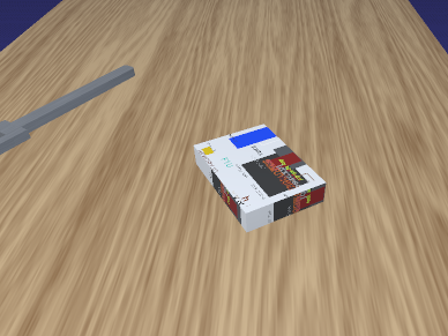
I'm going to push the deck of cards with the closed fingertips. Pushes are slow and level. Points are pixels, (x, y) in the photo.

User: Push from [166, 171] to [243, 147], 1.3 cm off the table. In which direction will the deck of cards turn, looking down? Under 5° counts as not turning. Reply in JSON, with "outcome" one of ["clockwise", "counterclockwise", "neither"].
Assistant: {"outcome": "clockwise"}
